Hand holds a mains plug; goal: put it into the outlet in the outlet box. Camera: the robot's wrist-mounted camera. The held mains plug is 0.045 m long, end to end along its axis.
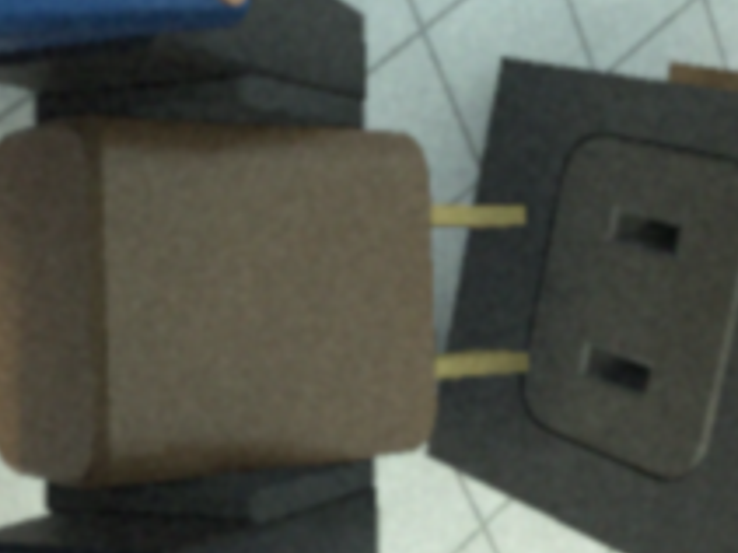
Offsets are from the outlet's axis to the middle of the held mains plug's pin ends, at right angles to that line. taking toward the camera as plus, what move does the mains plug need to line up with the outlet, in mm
+4.9 mm
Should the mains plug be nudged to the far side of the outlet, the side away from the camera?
No
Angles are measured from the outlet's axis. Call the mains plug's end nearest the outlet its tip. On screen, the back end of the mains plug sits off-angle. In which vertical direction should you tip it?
Up
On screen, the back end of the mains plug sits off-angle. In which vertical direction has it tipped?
Down
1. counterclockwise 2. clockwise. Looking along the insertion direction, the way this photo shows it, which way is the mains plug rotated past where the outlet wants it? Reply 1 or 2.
1
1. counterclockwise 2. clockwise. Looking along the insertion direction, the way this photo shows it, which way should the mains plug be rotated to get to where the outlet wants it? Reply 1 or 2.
2
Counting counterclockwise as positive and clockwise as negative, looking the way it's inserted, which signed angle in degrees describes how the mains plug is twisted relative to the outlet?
14°
